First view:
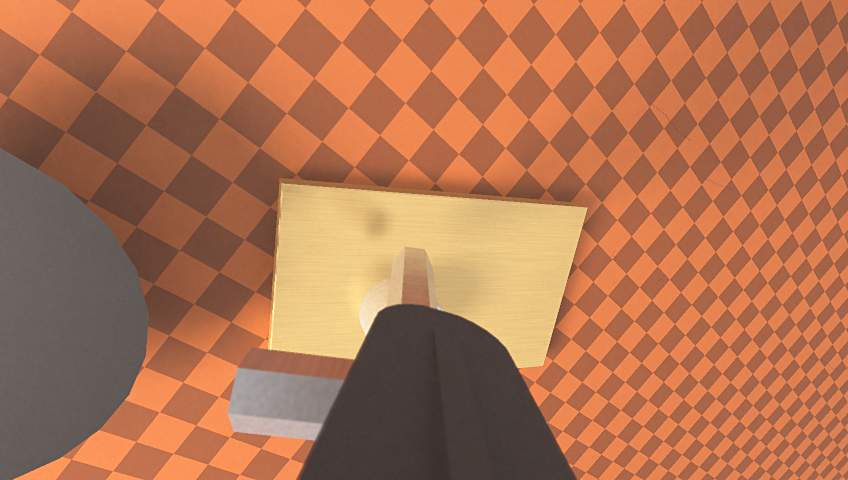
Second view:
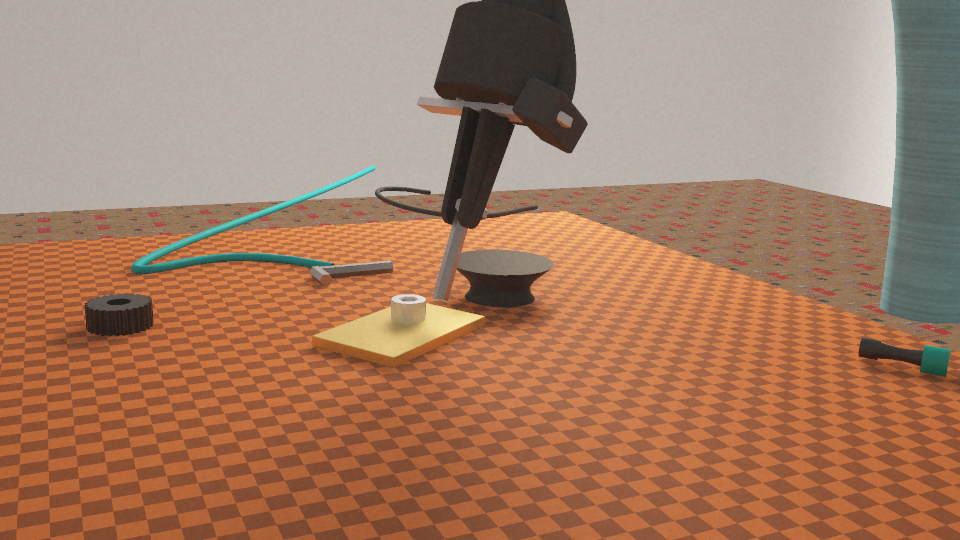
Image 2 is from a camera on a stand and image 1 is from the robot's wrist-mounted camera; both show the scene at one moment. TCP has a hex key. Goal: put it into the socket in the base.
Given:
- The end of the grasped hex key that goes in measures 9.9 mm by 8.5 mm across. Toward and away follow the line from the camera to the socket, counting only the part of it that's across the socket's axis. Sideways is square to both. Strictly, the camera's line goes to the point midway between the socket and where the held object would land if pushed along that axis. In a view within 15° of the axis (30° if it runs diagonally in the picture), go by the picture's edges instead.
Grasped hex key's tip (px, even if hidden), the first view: (412, 263)
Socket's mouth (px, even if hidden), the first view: (409, 332)
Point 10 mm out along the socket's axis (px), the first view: (422, 352)
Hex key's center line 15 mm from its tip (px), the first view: (412, 284)
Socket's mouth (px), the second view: (408, 299)
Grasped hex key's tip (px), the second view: (439, 300)
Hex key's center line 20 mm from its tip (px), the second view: (448, 268)
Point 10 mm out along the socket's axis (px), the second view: (408, 283)
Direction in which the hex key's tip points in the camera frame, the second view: [-0.27, 0.96, -0.02]
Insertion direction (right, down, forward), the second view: [-0.03, 0.97, 0.25]
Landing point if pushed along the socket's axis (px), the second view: (439, 303)
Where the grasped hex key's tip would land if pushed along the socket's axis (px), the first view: (409, 259)

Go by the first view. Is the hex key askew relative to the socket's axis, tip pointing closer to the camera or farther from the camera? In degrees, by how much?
16° farther

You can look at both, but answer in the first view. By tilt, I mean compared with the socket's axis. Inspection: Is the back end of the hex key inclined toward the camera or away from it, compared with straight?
The back end is inclined 16° toward the camera.

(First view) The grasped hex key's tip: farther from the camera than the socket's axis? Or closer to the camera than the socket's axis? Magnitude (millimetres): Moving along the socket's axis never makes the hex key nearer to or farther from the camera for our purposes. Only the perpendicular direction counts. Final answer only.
18.2 mm closer

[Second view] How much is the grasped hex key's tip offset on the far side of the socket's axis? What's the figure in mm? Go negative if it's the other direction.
-9.3

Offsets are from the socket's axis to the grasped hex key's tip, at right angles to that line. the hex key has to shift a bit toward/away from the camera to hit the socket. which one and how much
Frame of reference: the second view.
away, 9.3 mm
